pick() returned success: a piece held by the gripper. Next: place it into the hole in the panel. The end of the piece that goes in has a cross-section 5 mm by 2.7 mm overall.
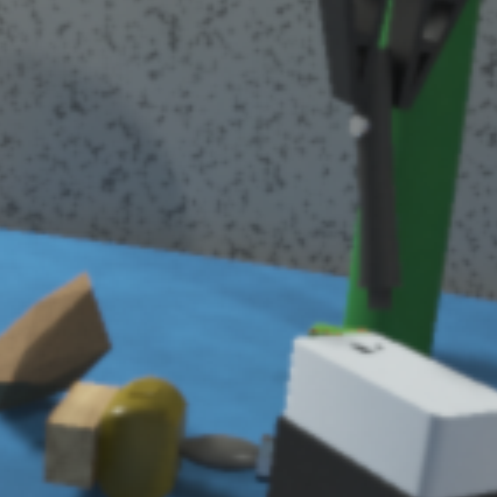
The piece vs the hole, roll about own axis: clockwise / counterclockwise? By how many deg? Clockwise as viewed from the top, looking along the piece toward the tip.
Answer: Unclear from this view: probably between 45 degrees clockwise and 25 degrees counterclockwise. I'd look again from closer, or from another side.

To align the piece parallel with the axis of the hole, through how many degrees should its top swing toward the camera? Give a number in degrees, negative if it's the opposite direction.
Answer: +11

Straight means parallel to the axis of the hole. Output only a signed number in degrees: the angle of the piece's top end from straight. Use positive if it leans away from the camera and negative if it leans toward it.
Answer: 11

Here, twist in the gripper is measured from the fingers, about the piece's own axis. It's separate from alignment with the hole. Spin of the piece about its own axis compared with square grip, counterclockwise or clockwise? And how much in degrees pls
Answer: Hard to tell from this view: probably between 24 degrees clockwise and 45 degrees counterclockwise. A closer look or another angle would help.

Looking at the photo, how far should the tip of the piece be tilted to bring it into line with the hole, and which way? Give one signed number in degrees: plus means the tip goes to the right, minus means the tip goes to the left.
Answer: -9°

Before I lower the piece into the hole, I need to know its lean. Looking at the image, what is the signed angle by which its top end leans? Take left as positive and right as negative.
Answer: 9°

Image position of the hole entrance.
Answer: (362, 349)

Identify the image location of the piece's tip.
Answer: (380, 309)

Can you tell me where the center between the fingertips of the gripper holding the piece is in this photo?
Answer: (371, 103)

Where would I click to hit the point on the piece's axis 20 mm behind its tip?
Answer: (377, 214)

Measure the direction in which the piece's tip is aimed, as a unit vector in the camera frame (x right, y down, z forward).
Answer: [0.04, 0.99, 0.13]

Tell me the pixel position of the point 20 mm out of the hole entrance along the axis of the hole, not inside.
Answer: (374, 257)

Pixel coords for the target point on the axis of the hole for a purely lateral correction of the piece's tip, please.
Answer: (367, 308)

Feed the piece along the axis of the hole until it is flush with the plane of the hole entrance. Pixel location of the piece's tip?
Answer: (374, 350)
